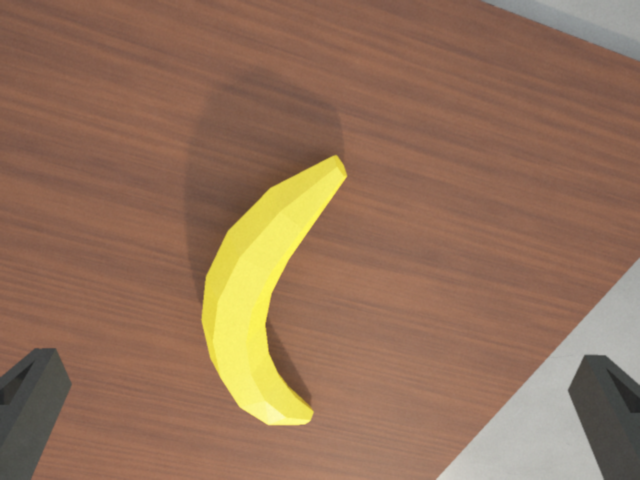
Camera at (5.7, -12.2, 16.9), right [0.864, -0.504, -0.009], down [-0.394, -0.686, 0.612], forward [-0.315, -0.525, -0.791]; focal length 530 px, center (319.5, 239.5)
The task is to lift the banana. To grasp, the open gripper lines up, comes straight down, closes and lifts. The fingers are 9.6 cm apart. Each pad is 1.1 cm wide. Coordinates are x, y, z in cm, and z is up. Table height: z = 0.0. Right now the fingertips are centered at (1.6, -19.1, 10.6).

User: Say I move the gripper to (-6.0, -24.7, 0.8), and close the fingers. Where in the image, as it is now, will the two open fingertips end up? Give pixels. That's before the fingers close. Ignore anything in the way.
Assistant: (127, 314) and (347, 317)

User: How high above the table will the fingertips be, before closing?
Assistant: 0.8 cm

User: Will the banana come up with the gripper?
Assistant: Yes.

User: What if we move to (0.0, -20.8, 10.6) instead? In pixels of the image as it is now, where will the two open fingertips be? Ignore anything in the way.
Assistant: (74, 435) and (521, 441)

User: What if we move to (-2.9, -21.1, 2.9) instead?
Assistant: (103, 265) and (378, 268)
